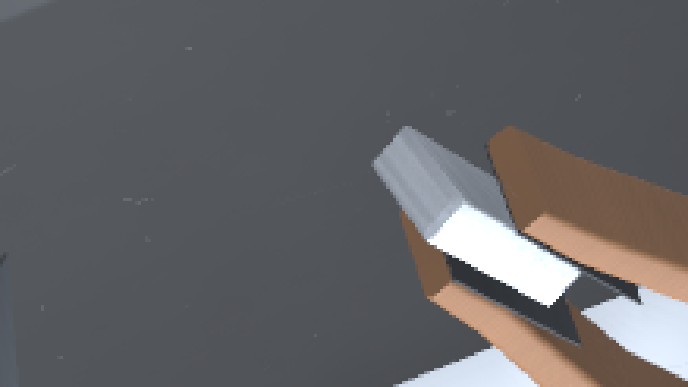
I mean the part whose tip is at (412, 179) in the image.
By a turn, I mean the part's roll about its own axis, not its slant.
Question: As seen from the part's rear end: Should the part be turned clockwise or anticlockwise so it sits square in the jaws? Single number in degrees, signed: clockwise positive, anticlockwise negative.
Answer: -15
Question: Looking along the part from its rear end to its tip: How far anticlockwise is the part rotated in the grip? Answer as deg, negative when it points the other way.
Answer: -15
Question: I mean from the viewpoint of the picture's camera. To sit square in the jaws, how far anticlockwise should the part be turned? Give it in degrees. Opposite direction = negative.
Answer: -15
